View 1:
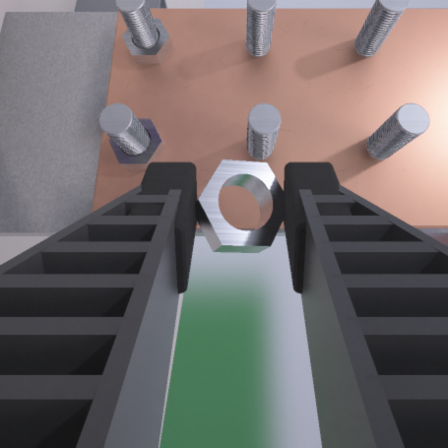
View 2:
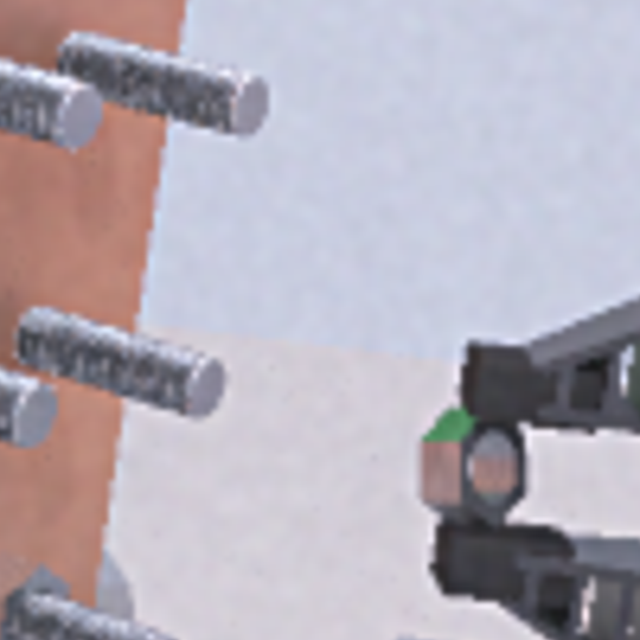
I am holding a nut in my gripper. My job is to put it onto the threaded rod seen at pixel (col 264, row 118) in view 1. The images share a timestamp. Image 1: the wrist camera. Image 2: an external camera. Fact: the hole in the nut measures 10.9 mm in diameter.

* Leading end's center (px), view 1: (234, 211)
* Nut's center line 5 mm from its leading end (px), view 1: (241, 205)
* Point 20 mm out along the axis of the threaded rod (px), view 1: (268, 94)
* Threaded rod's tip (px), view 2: (208, 389)
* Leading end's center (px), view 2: (451, 466)
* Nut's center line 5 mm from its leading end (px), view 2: (476, 466)
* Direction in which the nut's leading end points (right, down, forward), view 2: [-0.77, 0.09, 0.63]
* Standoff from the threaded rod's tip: 27.3 mm
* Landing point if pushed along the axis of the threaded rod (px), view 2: (308, 423)
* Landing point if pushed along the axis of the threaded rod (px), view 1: (236, 222)
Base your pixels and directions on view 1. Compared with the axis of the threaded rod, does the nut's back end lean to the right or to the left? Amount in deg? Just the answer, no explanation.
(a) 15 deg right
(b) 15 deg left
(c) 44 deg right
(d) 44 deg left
a
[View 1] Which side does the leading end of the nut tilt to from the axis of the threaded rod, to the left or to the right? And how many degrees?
Left, 15 deg
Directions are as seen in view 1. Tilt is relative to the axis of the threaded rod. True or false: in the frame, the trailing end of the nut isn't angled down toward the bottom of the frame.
True
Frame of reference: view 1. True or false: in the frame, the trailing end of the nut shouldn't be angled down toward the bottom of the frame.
False
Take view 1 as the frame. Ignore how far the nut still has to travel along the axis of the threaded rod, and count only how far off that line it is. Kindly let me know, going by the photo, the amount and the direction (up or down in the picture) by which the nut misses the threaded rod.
Down, 28.9 mm
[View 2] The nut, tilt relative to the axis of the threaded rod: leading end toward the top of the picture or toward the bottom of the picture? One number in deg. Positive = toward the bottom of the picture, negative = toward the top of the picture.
13
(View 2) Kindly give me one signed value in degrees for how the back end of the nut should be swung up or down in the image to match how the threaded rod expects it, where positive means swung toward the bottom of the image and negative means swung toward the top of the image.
+13°
